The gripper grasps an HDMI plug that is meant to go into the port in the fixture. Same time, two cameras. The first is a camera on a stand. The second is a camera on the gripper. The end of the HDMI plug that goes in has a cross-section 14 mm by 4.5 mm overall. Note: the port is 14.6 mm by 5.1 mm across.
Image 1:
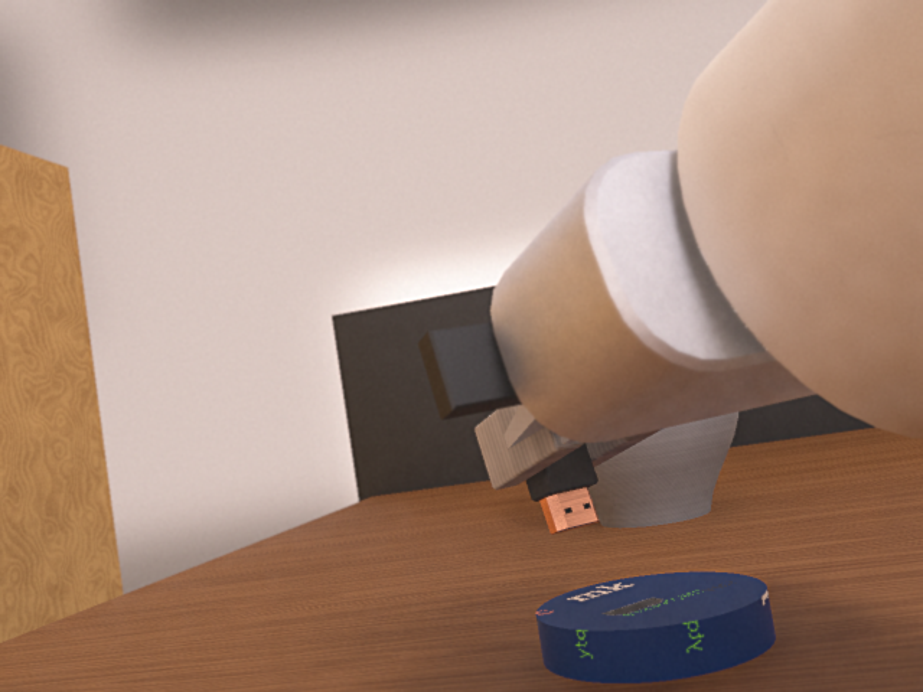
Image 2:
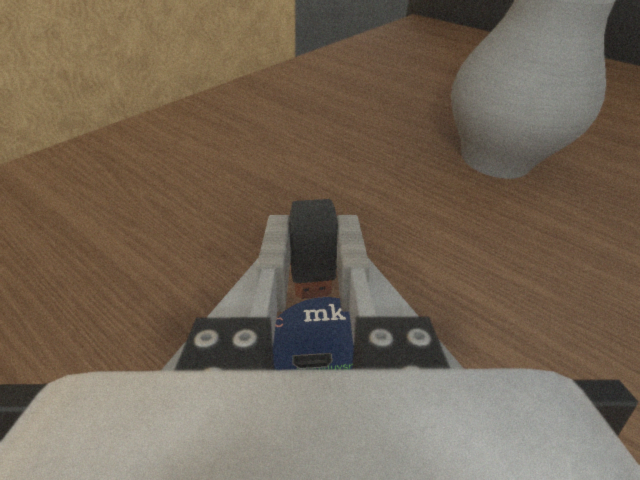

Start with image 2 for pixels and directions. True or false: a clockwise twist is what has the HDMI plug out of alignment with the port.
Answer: False
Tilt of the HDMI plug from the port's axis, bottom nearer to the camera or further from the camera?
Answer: Nearer
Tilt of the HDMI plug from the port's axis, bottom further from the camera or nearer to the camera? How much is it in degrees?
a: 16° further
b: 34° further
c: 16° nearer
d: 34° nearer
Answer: c
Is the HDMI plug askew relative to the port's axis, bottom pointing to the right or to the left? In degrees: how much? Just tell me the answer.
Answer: Right, 2°
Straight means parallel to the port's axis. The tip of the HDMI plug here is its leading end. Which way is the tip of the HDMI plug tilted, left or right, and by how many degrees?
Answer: Right, 2 degrees
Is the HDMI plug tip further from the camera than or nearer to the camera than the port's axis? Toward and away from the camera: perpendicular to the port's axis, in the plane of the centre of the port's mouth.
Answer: Further
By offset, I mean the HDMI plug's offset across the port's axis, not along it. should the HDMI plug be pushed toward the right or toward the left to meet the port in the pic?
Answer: toward the right
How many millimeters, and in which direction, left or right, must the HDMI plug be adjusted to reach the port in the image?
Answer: 0.9 mm, right
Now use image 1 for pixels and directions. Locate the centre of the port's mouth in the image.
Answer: (635, 606)
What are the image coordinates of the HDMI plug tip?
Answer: (577, 527)
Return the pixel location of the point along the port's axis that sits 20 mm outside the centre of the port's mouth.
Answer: (621, 519)
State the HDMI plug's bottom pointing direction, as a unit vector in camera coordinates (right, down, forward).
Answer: [0.29, 0.91, -0.29]
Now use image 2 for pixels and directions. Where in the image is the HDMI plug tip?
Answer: (313, 294)
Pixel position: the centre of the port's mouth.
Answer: (312, 361)
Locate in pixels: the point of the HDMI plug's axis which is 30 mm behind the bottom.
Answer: (313, 225)
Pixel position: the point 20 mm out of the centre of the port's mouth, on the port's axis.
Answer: (314, 332)
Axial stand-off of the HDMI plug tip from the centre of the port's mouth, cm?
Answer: 1.73 cm
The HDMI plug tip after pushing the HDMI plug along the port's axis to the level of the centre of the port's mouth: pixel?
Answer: (312, 319)
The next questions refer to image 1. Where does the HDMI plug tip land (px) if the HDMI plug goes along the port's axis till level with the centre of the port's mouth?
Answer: (589, 598)
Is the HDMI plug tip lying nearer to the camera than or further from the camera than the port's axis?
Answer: Further
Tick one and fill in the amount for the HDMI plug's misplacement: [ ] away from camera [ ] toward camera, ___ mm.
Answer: Away from camera, 15.4 mm
